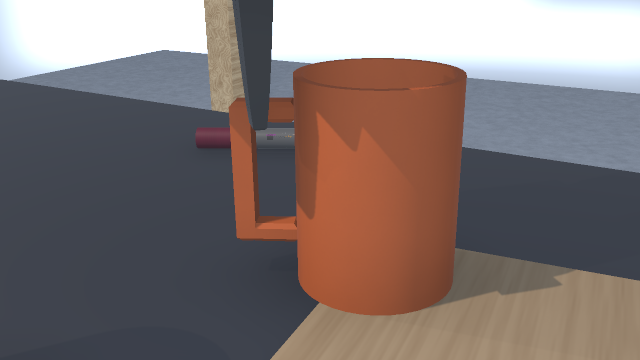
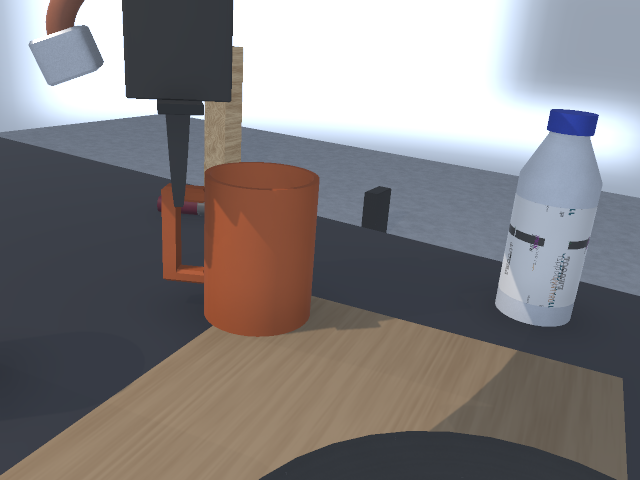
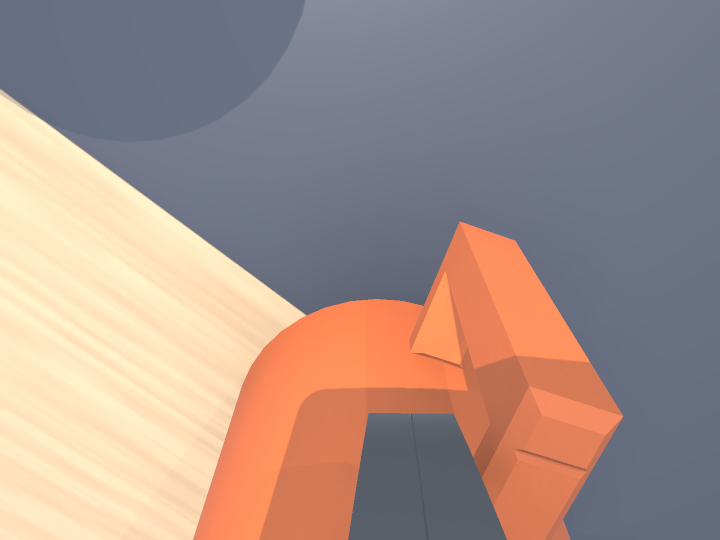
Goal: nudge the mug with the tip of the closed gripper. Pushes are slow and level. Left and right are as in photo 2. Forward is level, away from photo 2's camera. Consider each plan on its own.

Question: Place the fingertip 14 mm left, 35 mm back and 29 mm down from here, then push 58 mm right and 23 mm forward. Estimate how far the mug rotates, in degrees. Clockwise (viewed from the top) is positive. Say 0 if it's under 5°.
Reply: -20

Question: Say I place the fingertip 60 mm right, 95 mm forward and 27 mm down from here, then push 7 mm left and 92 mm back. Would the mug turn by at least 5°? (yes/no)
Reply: yes

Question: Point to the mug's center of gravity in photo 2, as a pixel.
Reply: (250, 253)

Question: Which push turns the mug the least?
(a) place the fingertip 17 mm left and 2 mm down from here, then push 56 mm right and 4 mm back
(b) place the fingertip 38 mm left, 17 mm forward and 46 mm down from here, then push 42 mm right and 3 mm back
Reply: (b)
